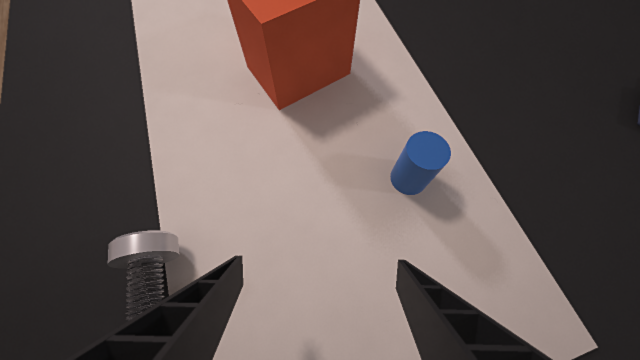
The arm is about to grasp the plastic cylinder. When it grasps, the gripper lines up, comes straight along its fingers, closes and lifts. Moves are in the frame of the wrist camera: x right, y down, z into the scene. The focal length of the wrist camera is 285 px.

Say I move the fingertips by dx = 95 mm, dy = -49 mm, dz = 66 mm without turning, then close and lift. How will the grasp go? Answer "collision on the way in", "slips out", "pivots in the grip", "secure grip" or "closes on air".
collision on the way in
